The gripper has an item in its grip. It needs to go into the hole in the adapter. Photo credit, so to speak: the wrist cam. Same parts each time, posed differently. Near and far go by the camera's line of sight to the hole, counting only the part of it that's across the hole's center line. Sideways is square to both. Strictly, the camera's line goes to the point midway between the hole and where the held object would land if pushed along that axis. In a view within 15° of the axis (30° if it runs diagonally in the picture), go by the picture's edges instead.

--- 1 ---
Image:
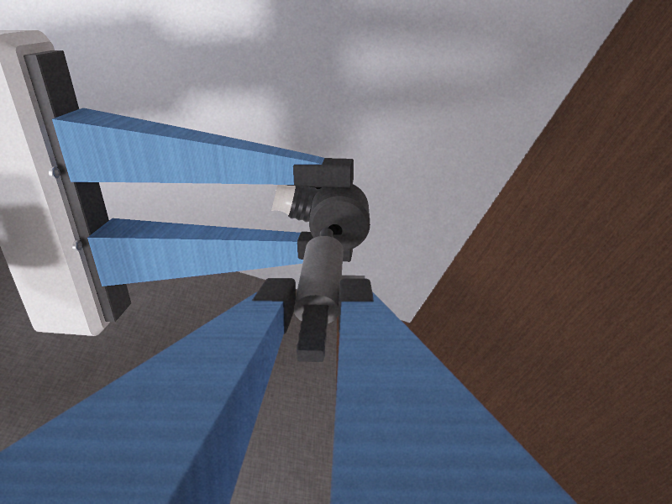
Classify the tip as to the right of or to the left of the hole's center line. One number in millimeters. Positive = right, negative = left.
-3.2

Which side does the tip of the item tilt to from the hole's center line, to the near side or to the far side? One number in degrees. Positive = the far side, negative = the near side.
-1.8

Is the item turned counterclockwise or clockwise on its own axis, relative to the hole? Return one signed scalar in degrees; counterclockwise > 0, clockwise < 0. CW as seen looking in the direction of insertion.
0.0

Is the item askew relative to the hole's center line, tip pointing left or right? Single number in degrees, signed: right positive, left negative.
1.2

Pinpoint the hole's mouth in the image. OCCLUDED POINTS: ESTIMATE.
[334, 230]

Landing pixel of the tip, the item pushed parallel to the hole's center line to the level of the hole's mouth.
[326, 233]

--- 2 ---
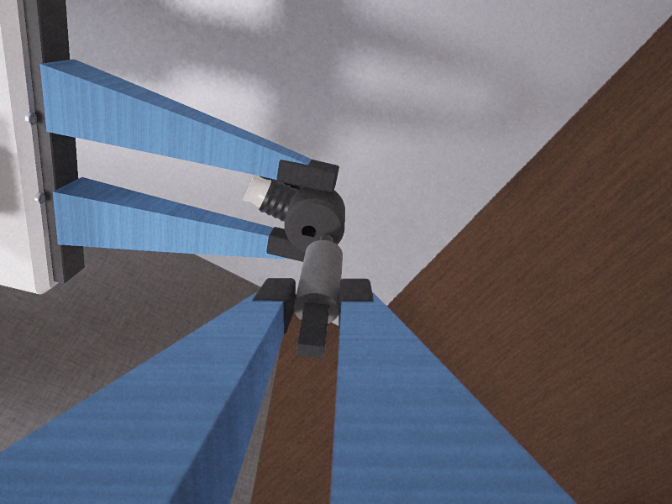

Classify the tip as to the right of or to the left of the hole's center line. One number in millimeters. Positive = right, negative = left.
7.4

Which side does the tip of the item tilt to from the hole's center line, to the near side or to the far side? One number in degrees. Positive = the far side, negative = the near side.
0.9

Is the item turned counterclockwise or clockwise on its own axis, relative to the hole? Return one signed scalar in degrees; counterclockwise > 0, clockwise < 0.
4.6

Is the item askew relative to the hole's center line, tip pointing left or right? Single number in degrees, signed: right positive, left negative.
0.7

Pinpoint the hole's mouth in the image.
[308, 232]

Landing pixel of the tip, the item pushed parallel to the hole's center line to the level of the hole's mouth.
[326, 238]

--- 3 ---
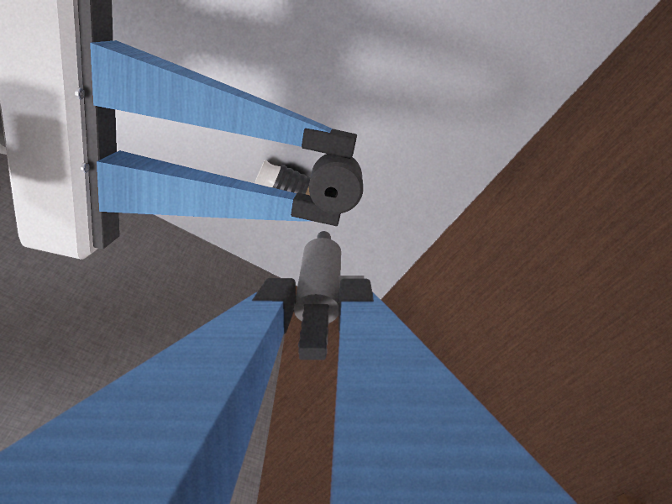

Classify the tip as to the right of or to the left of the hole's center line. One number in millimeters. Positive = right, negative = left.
-1.3

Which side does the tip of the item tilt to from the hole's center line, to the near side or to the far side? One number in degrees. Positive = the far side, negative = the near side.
-1.2

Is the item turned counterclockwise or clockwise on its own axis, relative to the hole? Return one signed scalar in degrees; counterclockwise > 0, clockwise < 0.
11.1

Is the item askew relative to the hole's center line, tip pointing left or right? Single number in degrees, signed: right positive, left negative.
0.2

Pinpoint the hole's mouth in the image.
[331, 193]

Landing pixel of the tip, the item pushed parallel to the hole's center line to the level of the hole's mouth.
[326, 209]

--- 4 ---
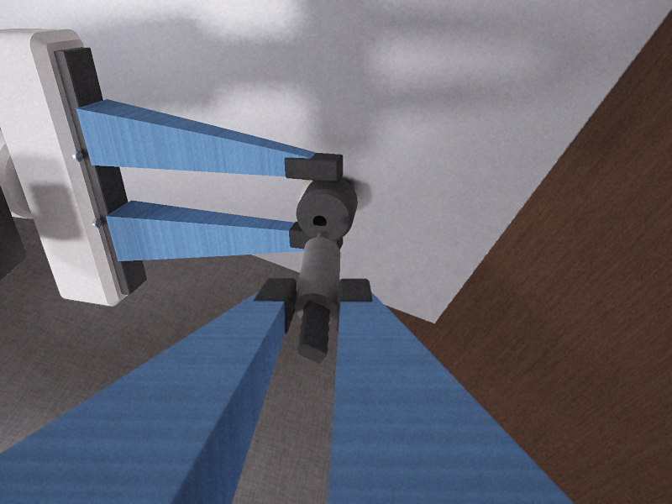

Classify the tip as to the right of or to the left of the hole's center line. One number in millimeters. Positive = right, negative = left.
4.0

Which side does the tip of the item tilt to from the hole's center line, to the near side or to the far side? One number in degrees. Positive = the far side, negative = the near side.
3.0

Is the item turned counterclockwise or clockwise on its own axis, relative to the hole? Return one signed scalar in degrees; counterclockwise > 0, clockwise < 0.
-31.0

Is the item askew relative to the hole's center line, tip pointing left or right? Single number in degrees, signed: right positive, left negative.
-6.9

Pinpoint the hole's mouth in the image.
[319, 221]

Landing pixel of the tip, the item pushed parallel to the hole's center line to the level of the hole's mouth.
[328, 224]

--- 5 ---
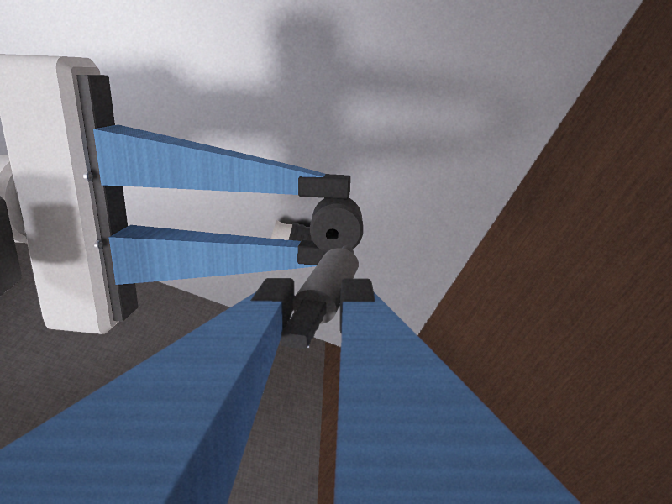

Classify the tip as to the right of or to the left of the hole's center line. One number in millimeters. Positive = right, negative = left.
6.5

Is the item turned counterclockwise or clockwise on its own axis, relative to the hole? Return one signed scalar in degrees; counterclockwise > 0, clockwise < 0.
2.4

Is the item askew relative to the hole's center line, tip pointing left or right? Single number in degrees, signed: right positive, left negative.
12.1

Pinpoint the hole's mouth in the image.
[332, 234]

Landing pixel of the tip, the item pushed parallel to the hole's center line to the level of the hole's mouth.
[346, 232]

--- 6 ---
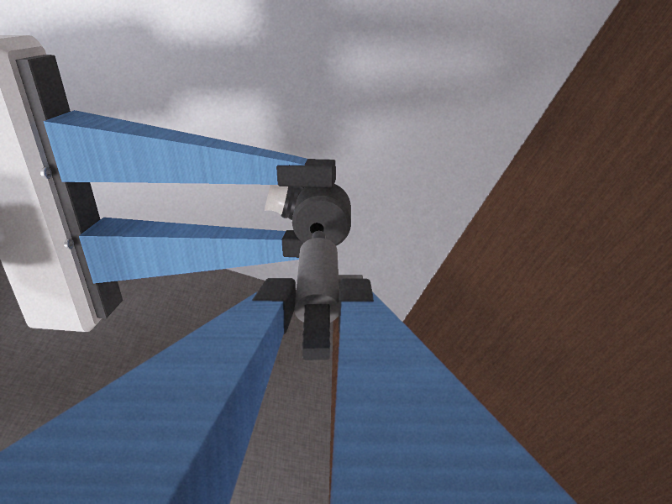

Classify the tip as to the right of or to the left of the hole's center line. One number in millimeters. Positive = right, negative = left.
1.2

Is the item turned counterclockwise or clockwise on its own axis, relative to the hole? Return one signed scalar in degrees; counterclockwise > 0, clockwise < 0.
0.0

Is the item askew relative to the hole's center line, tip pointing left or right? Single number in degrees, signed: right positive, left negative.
-2.6

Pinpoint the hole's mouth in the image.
[317, 229]

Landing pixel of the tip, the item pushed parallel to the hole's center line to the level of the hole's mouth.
[319, 229]

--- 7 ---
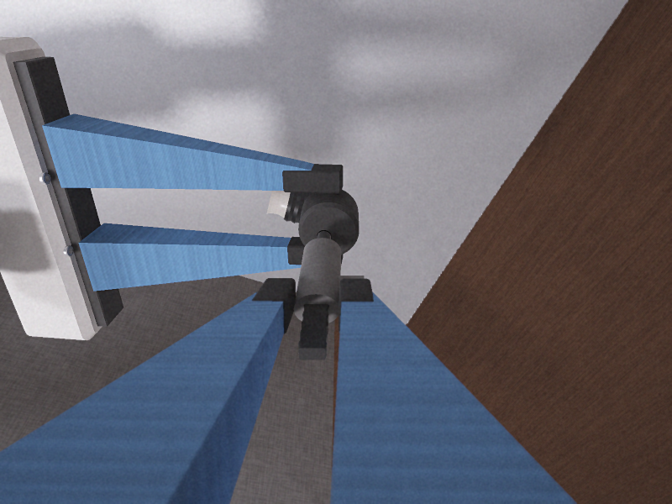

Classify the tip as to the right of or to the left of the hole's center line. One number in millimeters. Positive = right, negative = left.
0.0

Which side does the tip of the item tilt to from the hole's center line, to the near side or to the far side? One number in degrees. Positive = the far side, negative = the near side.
0.0

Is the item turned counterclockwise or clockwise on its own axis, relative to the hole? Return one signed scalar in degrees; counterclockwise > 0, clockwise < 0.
0.0

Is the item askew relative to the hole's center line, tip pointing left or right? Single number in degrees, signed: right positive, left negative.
0.0

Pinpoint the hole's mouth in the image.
[324, 236]

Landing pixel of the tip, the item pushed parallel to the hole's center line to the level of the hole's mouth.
[324, 236]

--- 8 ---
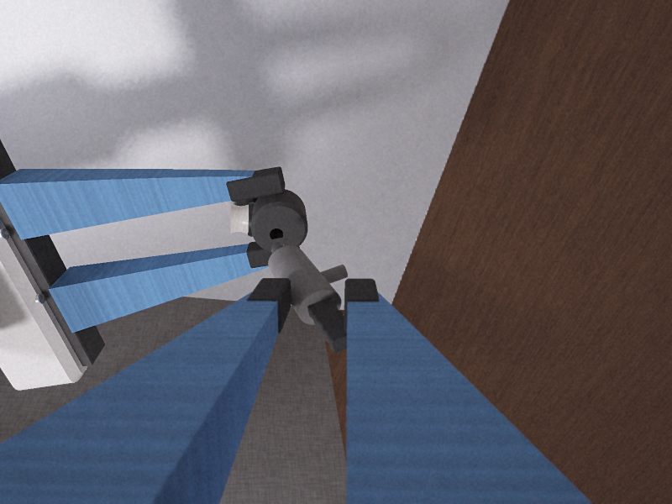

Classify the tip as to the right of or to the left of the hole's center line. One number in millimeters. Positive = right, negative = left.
0.4

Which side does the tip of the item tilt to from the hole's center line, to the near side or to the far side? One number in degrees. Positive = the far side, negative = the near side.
4.2

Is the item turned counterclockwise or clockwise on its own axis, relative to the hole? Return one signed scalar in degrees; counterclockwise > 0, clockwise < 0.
0.1

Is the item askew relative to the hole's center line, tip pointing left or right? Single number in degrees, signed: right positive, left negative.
-15.2

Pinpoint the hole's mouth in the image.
[276, 234]

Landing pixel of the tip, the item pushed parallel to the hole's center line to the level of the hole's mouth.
[277, 231]
